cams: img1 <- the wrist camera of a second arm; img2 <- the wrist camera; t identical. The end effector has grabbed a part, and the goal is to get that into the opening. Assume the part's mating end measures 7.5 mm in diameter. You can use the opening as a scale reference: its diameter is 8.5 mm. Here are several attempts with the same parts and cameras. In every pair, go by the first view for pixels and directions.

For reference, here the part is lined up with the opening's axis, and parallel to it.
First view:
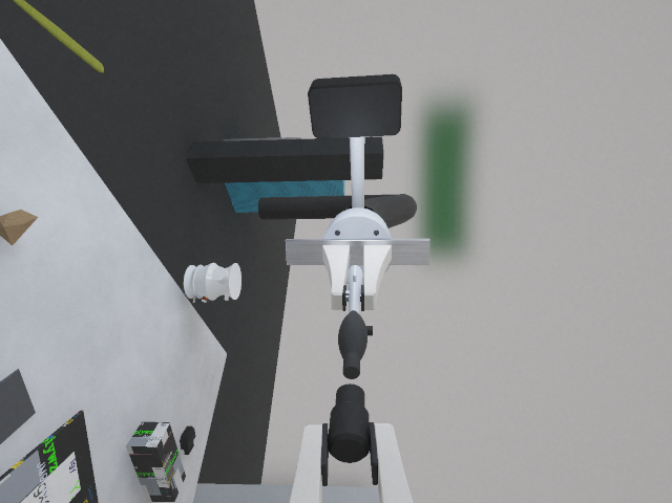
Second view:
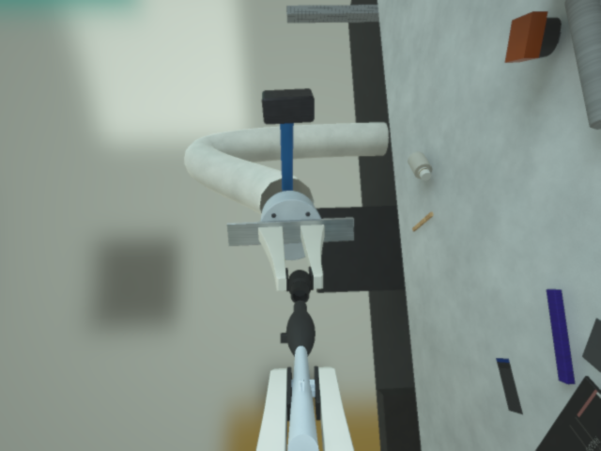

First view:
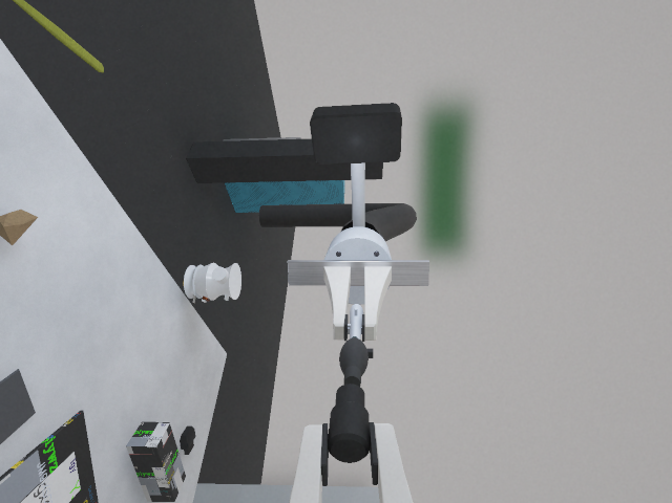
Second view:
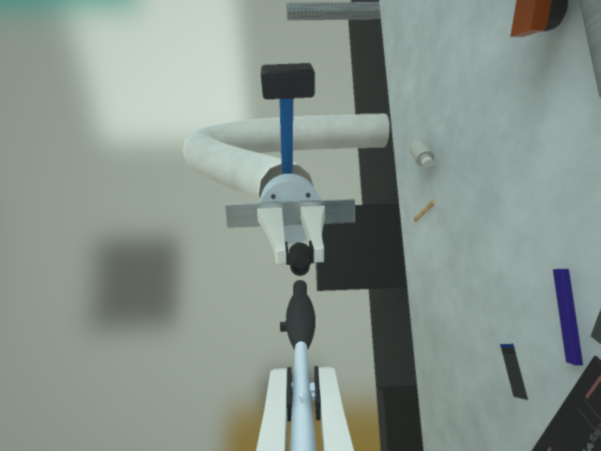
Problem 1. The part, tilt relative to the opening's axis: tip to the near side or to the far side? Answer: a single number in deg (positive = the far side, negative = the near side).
-15
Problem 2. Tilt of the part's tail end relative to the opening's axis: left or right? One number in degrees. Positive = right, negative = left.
1
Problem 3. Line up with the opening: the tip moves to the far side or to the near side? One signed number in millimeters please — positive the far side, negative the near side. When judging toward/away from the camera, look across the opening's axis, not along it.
-5.7
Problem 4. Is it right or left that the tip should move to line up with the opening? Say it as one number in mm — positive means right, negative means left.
-0.5
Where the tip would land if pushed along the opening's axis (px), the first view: (351, 405)

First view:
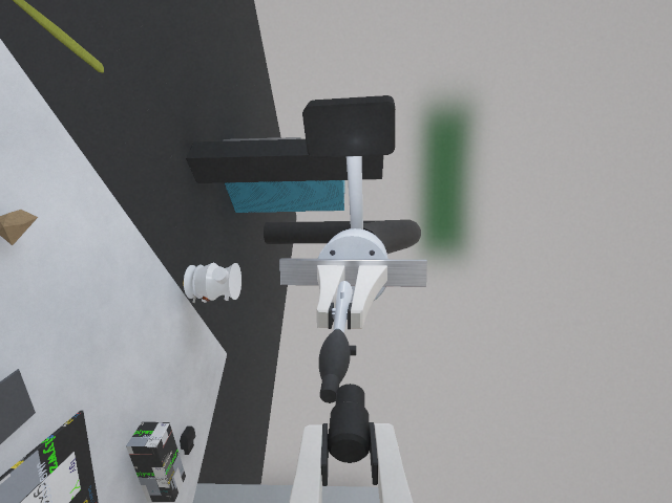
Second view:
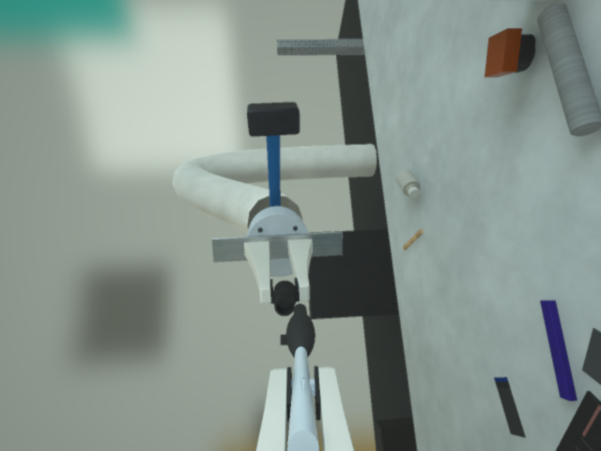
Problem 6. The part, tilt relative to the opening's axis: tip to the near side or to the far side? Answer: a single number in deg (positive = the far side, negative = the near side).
-2
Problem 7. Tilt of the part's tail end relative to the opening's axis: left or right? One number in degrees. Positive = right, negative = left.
2
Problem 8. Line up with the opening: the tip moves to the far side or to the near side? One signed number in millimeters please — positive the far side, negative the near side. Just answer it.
-2.5
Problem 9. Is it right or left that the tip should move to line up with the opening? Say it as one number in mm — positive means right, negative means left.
8.6
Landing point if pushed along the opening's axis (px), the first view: (328, 397)

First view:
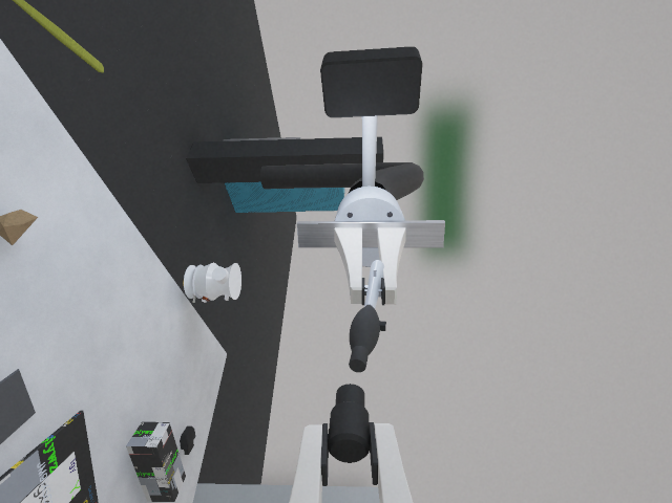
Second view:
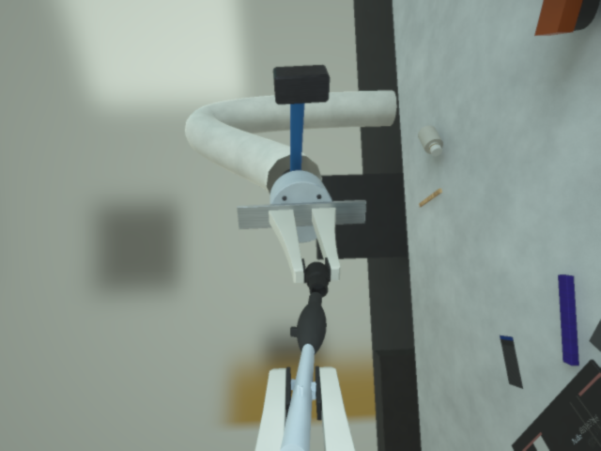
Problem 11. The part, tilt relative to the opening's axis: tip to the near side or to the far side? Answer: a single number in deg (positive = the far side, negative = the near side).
1
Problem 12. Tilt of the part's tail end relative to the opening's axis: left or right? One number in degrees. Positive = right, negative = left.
8
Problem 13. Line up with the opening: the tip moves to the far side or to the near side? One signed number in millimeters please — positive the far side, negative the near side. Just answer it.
3.5
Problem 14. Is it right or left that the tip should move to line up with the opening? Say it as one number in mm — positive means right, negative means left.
-2.4
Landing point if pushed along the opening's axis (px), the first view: (356, 388)
